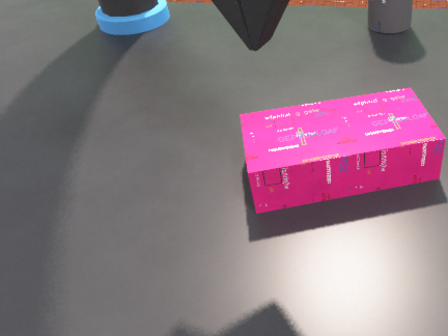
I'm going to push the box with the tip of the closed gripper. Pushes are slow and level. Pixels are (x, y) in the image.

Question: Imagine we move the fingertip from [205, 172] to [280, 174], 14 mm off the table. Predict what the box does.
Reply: It slides, and turns counterclockwise by about 10° (seen from above).
